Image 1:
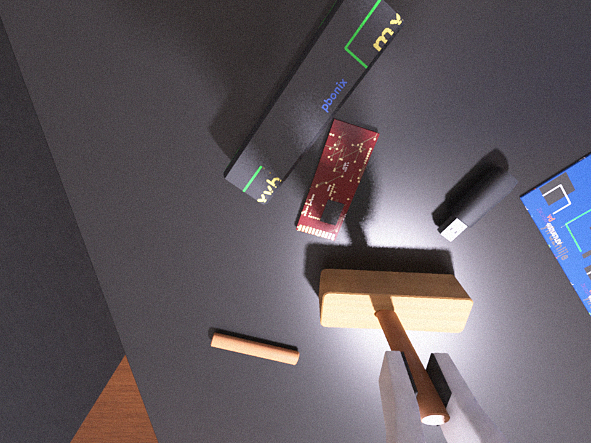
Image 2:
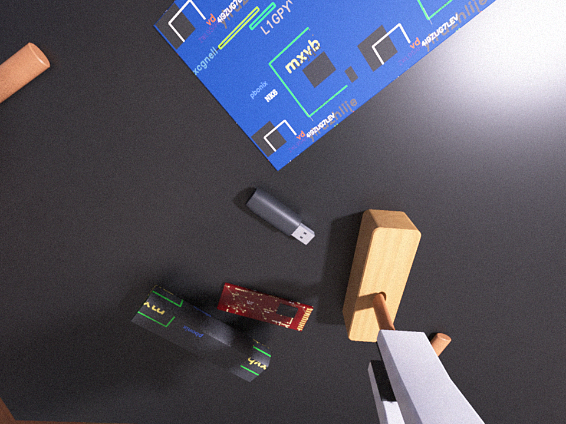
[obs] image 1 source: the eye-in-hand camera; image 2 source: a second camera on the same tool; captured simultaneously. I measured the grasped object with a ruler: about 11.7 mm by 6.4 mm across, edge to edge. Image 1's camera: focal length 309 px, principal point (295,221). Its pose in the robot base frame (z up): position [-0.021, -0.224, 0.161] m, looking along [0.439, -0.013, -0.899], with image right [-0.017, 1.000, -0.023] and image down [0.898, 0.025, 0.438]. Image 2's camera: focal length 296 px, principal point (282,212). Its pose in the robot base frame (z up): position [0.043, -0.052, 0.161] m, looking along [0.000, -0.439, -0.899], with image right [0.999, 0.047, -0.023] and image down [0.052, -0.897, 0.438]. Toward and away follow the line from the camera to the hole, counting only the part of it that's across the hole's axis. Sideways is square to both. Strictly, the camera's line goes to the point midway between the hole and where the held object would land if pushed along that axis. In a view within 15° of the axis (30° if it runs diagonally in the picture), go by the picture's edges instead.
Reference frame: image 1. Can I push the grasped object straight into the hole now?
Not yet. Tilt the grasped object's back end 5° to the left and 2° further from the camera, pivoting on its leading end. Shift the grasped object 0.8 mm to the left and 1.6 mm further from the camera. Then push it straight in.

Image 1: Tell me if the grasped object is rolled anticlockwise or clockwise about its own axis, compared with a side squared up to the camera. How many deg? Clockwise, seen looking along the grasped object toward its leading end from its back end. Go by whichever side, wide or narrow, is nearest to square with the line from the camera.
28° clockwise

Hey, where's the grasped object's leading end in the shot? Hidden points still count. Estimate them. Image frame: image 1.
(385,313)

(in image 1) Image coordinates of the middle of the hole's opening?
(384,314)

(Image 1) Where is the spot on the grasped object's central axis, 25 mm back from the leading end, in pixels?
(401,346)

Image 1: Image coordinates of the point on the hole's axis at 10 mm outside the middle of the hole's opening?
(388,327)

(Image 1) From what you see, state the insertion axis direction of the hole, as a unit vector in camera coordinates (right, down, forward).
[0.02, -0.44, 0.90]

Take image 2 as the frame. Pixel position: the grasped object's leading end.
(377,301)

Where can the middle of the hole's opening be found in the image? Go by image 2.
(380,299)

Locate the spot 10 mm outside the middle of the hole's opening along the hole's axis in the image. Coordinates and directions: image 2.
(384,312)

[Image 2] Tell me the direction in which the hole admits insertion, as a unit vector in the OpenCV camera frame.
[0.02, -0.44, 0.90]

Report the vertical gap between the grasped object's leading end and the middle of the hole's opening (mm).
1.5

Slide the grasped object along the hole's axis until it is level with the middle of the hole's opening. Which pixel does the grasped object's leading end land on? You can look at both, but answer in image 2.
(377,299)

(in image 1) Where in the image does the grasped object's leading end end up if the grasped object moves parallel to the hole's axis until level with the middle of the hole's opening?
(385,311)

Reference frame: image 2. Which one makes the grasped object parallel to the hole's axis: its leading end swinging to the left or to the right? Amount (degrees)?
2° left
